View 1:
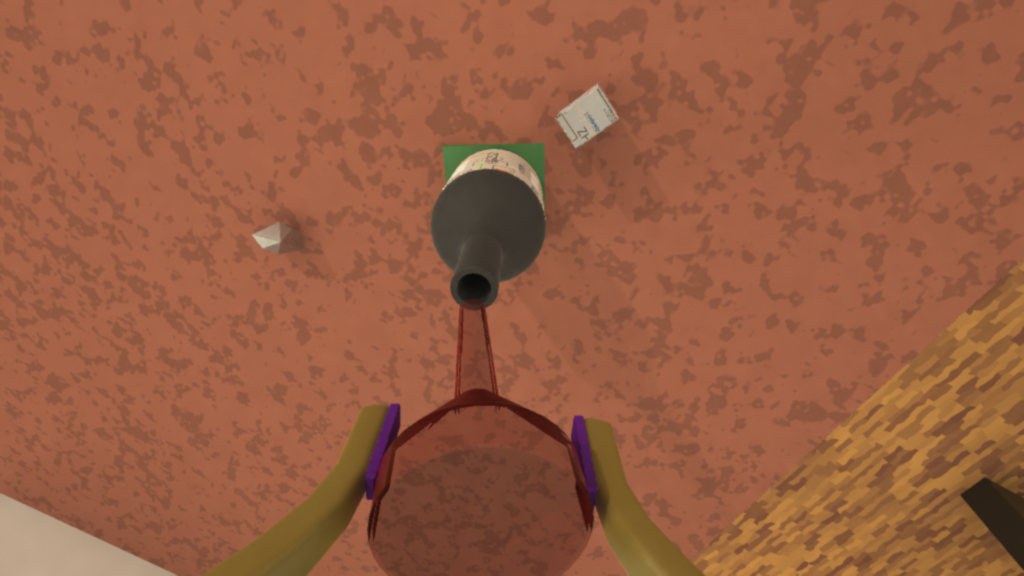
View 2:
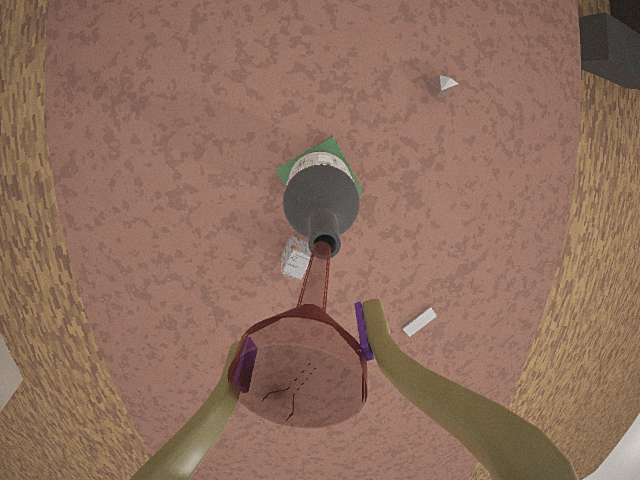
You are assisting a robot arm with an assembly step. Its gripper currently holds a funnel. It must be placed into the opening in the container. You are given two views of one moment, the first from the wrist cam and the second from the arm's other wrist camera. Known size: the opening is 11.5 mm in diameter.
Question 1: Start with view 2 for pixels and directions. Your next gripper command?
Tilt the funnel's rear end 6° right and 2° to the near side, pivoting on its tip. Shift the funnel 1.5 mm right and 2.6 mm to the far side. Then guide it straight in.
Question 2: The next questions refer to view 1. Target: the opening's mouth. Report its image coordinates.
(474, 289)
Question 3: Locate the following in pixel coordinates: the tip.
(472, 310)
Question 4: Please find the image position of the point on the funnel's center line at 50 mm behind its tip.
(477, 414)
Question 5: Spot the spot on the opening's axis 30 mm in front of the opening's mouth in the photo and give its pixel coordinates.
(463, 334)
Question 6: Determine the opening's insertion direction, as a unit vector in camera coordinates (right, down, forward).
[0.03, -0.41, 0.91]
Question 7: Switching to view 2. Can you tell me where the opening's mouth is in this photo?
(324, 245)
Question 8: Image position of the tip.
(321, 249)
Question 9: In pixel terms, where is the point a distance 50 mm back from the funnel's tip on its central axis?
(309, 320)
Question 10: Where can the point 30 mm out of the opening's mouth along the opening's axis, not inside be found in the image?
(327, 276)
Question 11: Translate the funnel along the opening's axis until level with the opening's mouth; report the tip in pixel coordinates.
(321, 240)
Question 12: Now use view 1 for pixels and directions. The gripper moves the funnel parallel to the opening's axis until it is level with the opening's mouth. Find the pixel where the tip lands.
(475, 297)
